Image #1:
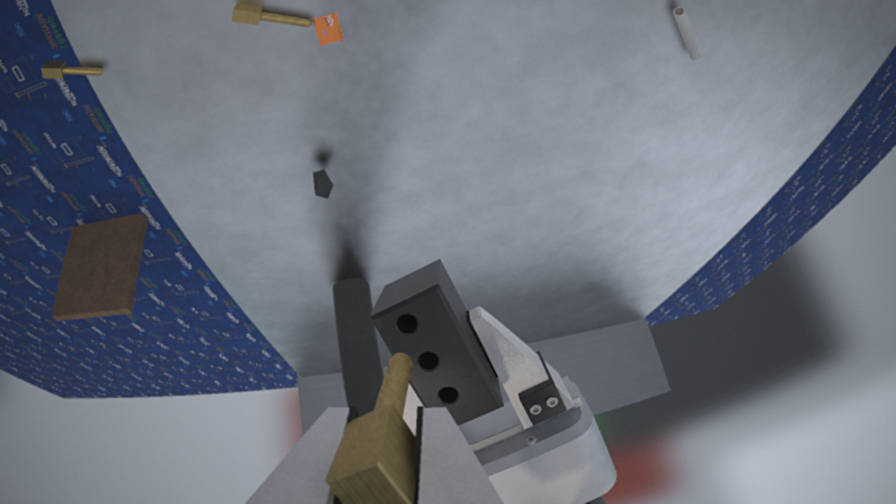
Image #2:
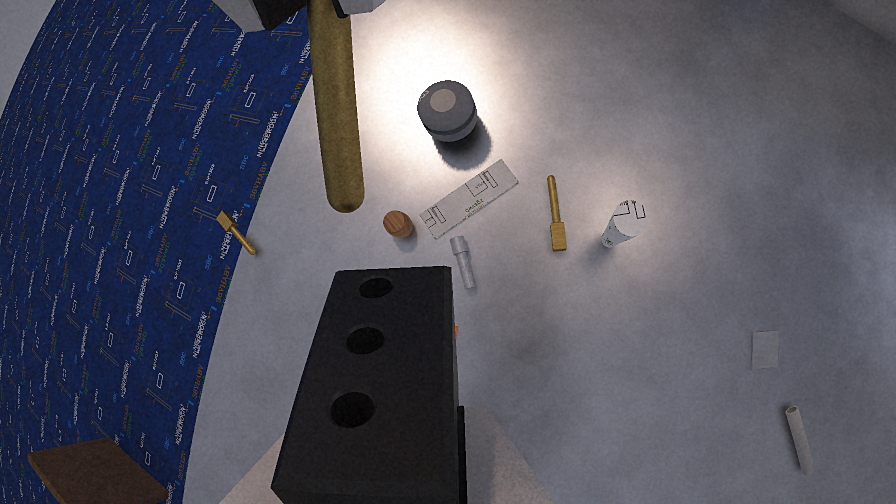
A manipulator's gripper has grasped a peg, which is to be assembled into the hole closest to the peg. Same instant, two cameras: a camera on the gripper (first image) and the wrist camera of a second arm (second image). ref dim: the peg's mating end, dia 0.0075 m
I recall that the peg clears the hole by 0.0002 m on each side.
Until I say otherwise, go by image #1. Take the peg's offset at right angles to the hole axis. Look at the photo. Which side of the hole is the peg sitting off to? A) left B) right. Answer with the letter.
B
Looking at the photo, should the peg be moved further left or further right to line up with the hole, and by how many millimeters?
Further left, 1.0 mm
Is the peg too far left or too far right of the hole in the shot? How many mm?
Right, 1.0 mm
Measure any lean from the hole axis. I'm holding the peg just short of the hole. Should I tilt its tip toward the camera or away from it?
Toward the camera.
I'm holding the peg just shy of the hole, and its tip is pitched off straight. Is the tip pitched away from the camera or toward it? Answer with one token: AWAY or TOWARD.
AWAY
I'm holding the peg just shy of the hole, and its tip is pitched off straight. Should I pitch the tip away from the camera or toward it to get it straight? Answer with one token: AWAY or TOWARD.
TOWARD
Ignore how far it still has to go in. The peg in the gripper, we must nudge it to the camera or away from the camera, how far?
To the camera, 4.1 mm.
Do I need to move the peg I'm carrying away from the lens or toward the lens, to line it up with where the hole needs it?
I need to move it toward the lens.
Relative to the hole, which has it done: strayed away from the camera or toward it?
away
